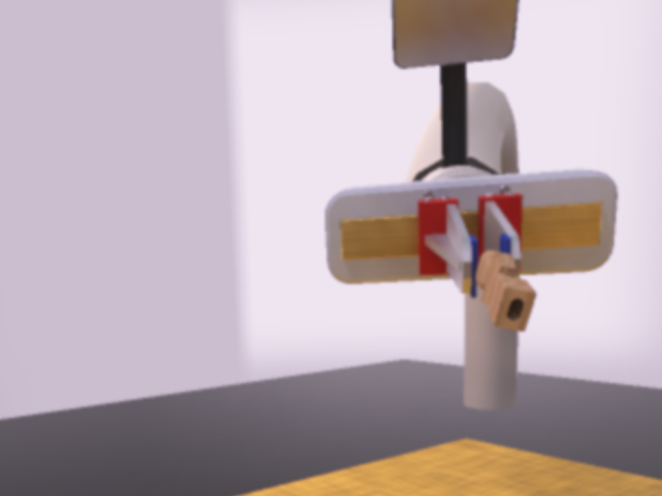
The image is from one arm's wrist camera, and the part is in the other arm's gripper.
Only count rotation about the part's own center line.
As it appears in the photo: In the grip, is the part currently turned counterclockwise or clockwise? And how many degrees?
clockwise, 15°
